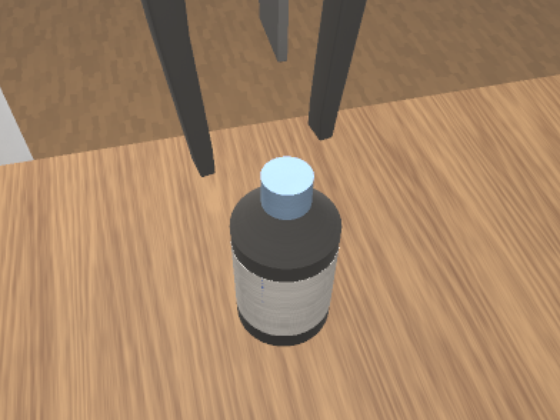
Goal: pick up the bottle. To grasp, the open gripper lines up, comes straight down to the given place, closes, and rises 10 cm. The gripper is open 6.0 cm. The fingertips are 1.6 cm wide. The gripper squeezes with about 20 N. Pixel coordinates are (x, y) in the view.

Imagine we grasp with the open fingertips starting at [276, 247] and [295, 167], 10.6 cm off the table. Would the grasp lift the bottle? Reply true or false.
true
